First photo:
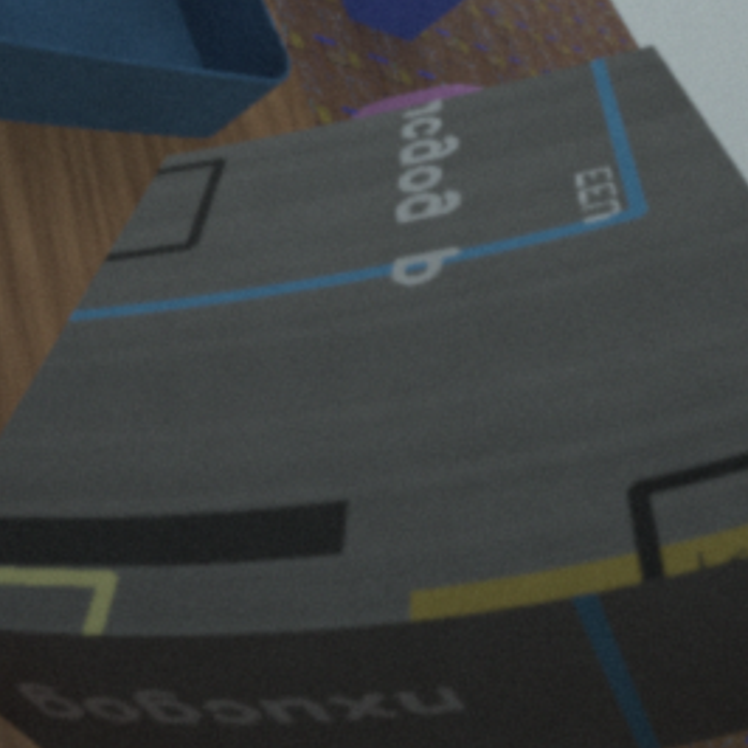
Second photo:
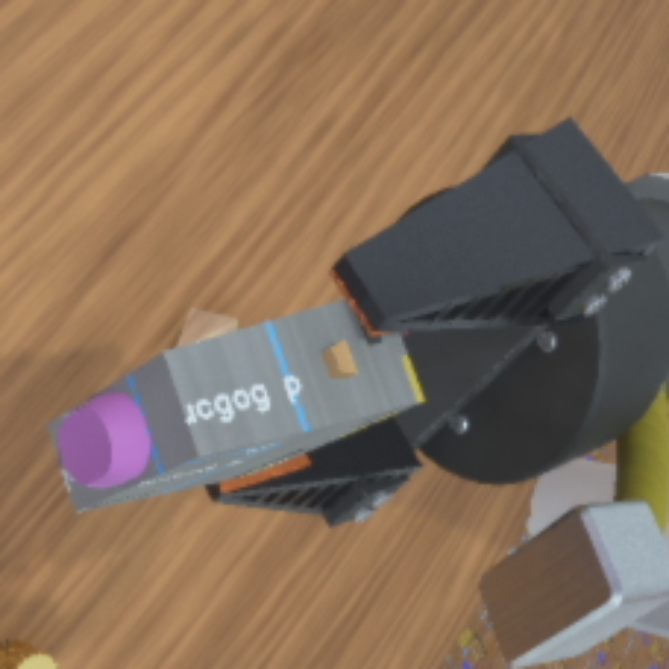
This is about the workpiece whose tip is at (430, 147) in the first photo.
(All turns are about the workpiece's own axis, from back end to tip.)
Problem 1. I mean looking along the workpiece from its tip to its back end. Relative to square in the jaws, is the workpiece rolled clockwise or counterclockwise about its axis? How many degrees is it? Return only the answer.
Clockwise, 15.8 degrees
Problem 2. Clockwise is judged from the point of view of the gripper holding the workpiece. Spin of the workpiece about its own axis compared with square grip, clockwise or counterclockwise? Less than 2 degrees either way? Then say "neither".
Counterclockwise
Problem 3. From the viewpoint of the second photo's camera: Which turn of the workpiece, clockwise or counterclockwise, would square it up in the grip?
Counterclockwise
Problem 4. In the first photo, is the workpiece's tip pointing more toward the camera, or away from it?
Away
